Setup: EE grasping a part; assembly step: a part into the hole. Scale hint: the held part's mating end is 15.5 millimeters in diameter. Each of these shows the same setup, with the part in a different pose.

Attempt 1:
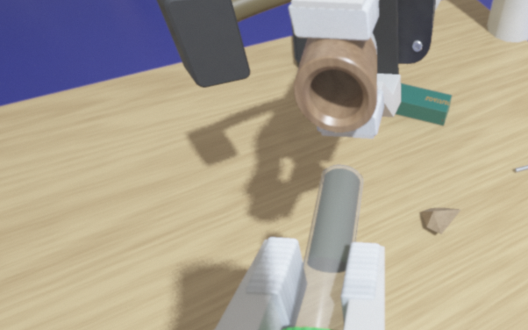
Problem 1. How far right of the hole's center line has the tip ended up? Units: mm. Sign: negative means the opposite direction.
5
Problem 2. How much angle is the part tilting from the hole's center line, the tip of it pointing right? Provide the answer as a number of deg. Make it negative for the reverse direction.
3
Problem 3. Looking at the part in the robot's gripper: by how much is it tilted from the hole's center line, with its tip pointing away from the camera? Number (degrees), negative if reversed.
-11

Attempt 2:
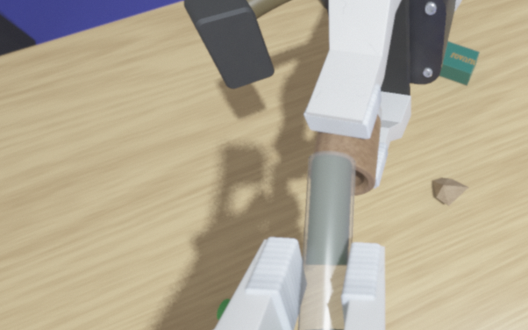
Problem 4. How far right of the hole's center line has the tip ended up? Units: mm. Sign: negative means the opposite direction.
-5
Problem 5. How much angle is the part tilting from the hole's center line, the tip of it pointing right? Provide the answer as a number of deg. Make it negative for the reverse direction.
-6
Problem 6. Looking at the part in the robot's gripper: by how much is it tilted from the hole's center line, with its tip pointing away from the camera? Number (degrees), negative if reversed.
-15

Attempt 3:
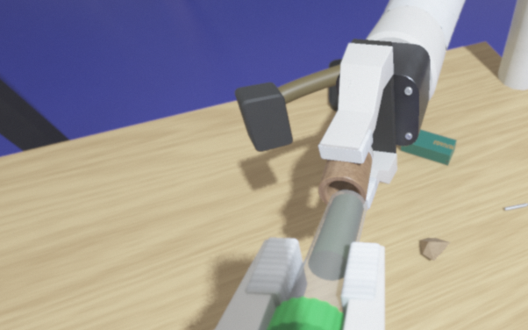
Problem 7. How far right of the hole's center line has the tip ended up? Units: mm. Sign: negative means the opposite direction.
4
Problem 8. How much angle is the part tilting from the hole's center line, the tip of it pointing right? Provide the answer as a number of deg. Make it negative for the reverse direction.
3
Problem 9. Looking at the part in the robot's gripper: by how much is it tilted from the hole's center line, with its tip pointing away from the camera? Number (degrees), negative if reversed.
12

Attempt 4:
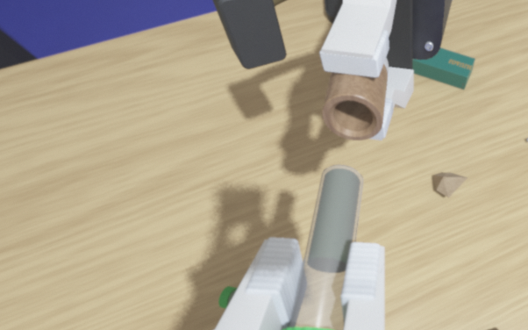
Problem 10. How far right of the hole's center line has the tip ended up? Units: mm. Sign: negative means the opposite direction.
0
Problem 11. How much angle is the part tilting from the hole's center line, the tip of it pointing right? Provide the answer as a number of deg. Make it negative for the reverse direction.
0
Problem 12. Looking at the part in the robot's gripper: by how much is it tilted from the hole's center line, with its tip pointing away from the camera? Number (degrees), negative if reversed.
0

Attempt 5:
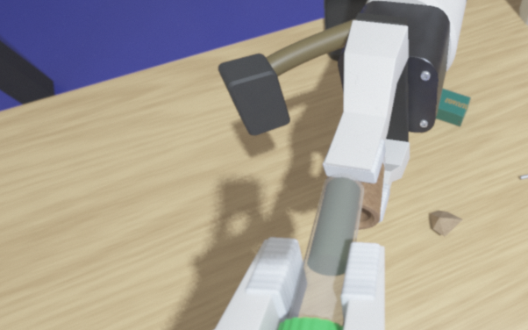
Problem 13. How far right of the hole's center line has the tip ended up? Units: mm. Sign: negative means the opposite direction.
-5
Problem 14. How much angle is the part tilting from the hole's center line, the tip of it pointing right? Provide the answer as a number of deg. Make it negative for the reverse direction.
1
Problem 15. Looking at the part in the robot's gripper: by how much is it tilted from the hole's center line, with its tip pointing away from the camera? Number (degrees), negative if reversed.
9

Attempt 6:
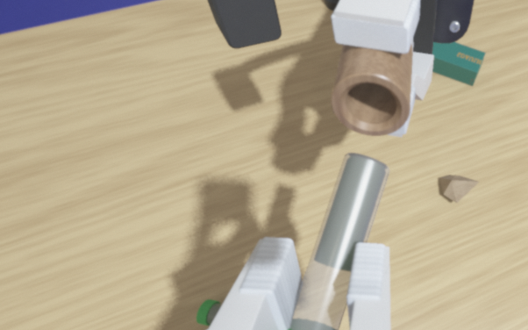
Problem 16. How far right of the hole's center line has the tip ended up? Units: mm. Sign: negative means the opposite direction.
1
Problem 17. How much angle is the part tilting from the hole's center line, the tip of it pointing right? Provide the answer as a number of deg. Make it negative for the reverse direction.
11
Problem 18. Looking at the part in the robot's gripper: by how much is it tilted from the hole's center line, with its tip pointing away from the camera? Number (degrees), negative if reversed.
-28
